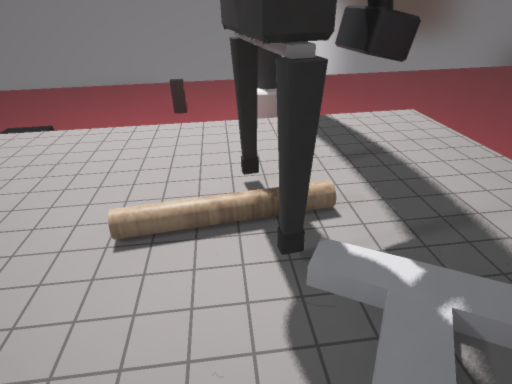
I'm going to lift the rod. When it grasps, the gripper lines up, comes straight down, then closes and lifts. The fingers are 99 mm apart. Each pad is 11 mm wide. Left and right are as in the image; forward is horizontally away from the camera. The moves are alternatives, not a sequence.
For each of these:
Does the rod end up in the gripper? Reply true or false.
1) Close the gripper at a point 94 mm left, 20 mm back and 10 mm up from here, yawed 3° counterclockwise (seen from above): false
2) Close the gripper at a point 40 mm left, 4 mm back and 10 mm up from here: false
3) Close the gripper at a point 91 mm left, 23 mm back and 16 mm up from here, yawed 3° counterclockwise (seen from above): false
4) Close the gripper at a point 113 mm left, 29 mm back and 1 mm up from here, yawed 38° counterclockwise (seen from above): false
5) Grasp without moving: true
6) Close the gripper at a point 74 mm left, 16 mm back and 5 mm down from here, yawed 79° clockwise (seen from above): false
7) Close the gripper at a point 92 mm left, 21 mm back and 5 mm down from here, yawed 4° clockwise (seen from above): true
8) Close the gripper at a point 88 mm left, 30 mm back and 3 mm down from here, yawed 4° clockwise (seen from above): true
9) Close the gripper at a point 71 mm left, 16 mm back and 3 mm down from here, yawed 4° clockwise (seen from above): true
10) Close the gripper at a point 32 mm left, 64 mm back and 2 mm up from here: false
